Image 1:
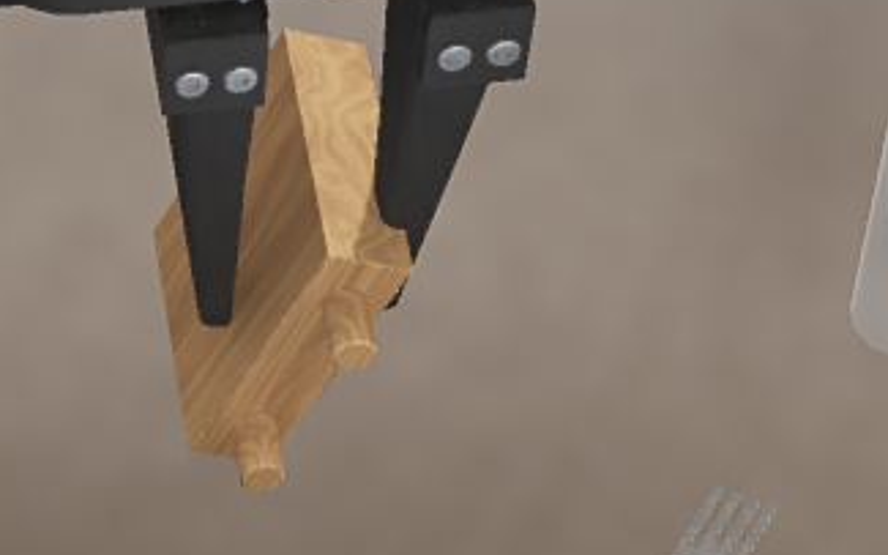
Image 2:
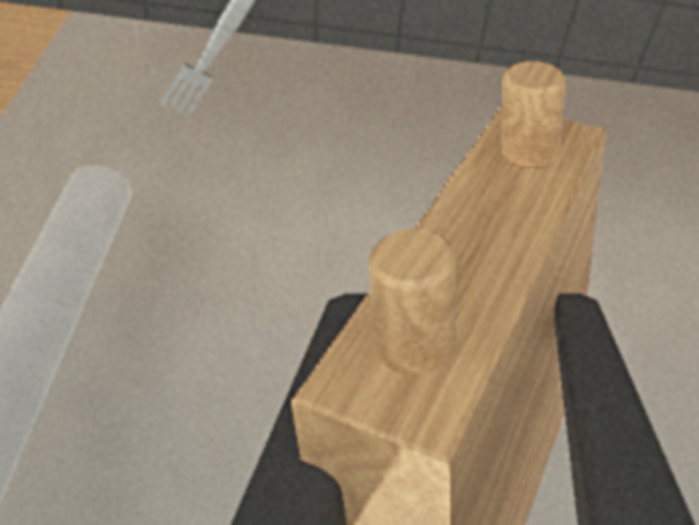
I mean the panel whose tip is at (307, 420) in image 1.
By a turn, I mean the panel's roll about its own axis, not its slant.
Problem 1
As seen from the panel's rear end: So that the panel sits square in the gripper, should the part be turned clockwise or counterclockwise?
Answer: Clockwise
